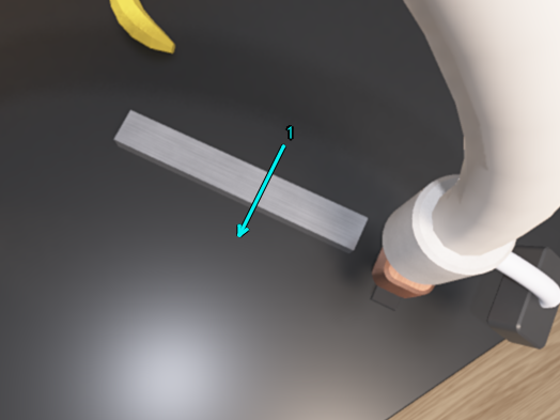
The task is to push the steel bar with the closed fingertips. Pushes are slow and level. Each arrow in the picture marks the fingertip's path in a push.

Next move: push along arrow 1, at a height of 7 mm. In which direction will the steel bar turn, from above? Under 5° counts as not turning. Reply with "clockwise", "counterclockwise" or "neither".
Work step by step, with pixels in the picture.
The push goes from (283, 146) to (239, 235).
In the picture, it goes mostly down.
The center of mass is at (237, 180).
The push's line passes right of the center of mass.
Pushing down, right of the center of mass, turns it clockwise.
Answer: clockwise
